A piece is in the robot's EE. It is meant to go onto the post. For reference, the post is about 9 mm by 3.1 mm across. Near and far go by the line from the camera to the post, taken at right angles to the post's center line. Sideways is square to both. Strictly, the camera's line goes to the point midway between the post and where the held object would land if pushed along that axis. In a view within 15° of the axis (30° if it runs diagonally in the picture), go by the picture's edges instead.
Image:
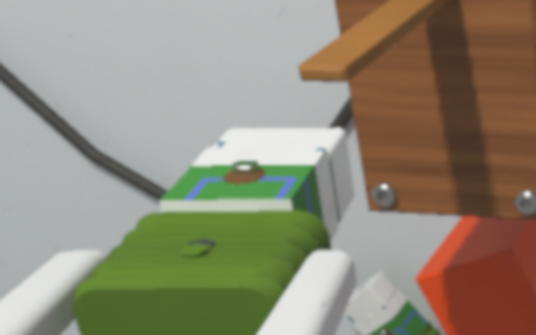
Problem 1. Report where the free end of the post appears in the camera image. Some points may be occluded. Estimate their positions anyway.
[321, 74]
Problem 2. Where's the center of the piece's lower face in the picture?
[292, 164]
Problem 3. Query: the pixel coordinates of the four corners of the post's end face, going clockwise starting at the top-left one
[298, 68], [341, 70], [343, 81], [300, 79]
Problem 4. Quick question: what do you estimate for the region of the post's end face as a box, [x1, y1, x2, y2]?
[298, 68, 343, 81]
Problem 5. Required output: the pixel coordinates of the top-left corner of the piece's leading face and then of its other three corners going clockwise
[226, 128], [345, 127], [355, 198], [239, 200]
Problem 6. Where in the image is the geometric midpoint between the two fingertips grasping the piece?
[210, 265]
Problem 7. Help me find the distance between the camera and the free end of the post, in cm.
21.9 cm
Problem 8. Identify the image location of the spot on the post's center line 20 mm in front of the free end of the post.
[265, 116]
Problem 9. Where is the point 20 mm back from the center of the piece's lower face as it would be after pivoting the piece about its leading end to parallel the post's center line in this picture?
[224, 222]
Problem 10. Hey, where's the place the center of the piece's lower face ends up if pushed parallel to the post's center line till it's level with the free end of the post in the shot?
[375, 92]
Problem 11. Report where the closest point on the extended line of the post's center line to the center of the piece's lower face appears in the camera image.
[229, 144]
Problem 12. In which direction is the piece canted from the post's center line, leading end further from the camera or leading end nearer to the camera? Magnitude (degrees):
further, 9°
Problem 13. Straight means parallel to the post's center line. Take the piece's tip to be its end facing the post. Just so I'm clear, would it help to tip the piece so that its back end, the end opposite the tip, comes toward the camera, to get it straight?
No
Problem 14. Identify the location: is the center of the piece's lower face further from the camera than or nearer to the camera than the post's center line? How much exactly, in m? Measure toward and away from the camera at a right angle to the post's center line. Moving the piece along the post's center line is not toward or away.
nearer, 0.0060 m
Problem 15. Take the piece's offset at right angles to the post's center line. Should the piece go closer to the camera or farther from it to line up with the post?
Farther
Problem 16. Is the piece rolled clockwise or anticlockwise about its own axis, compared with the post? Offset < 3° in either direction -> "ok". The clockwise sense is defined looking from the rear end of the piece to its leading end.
ok
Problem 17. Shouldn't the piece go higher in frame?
Yes
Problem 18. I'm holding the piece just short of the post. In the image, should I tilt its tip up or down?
Down
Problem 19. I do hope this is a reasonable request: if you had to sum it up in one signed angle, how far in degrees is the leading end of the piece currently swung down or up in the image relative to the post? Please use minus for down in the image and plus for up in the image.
+6°
